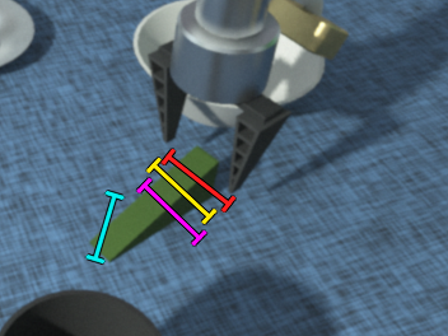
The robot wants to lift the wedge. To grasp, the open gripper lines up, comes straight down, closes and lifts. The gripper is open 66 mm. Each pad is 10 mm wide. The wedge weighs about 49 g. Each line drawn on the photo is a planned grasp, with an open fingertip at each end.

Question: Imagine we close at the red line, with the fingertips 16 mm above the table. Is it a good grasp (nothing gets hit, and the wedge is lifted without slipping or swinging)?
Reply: Yes.
